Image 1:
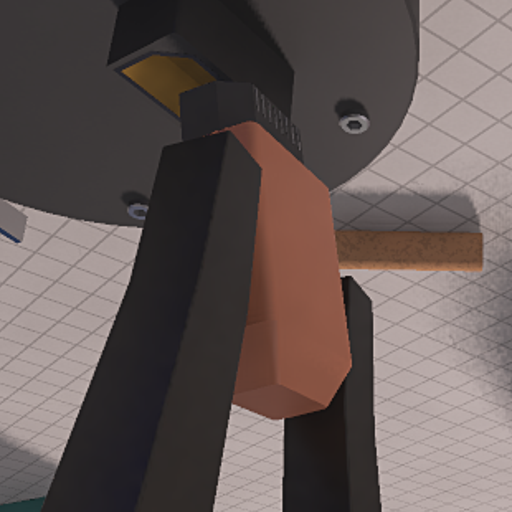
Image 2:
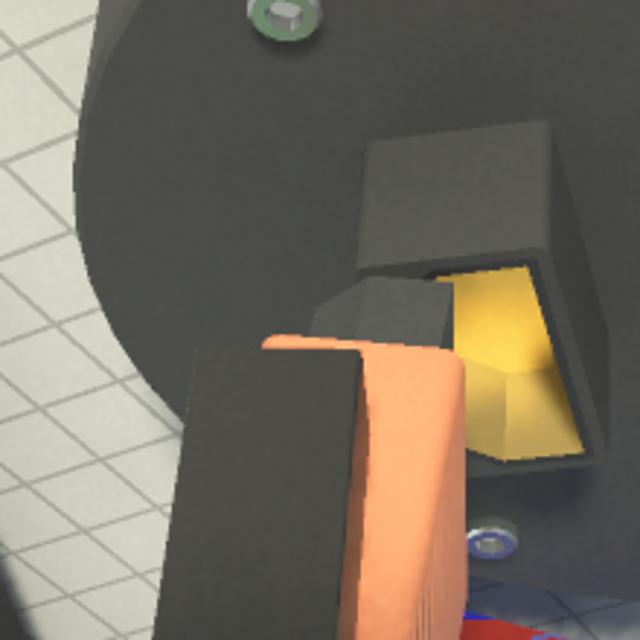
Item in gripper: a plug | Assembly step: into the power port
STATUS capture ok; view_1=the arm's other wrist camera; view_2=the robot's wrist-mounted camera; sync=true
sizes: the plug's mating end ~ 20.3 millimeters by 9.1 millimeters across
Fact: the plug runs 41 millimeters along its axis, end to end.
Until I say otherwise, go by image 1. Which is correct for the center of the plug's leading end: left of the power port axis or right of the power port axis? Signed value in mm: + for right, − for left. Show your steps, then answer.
Tip at (246, 115), power port at (201, 101)
Gap along the axis ≈ 3.2 mm
Pushed straight in, it lands at (248, 97)
Its miss has a component of 47.0 px right
Scale that way ≈ 7.32 px/mm
Offset = 47.0 / 7.32 = 6.4 mm
Answer: 6.4
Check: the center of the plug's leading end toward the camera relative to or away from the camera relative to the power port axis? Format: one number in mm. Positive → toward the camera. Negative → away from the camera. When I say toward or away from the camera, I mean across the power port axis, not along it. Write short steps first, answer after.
Image 1: tip at (246, 115), power port at (201, 101)
Image 2: tip at (388, 392), power port at (487, 372)
Let g be the gap along the axis, d the offset away from image 1's camera, and s the offset to the right in image 1
s ≈ 6.4 mm
In image 1 it looks 0.9 mm out along the axis: 0.78 g + 0.63 d - 0.02 s = 0.9
In image 2 it looks 1.6 mm out along the axis: 0.79 g - 0.52 d - 0.32 s = 1.6
Solving: g = 3.1 mm, d = -2.3 mm
Answer: 2.3
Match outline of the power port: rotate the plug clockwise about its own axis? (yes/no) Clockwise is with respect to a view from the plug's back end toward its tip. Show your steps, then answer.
Across its tip, its midline runs from (217, 125) to (276, 105)
Matched to the power port, that would run from (221, 128) to (273, 102)
So it's rolled about 12° clockwise
Answer: no
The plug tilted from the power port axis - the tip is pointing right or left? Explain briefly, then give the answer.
Tip at (246, 115)
30 mm back along its center line: (267, 321)
If it were straight, that would be at (225, 308)
The difference has a component of 44.8 px right
At about 8.15 px/mm, that's 44.8 / 8.15 = 5.5 mm
Its back end leans asin(5.5 / 30) = 11° that way, so its tip points left
Answer: left
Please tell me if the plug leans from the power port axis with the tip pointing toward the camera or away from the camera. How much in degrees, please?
toward, 7°
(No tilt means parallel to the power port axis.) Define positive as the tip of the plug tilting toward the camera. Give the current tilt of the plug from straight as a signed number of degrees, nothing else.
7
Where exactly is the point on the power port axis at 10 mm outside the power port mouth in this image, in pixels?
(192, 159)
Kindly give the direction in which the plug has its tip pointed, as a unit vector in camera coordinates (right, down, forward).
[-0.14, -0.91, 0.39]
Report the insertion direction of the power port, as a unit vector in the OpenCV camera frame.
[0.02, -0.85, 0.53]
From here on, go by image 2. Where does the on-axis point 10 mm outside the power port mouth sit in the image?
(483, 490)
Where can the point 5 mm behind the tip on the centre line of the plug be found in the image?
(377, 442)
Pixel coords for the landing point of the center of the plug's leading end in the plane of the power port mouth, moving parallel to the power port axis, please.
(391, 355)
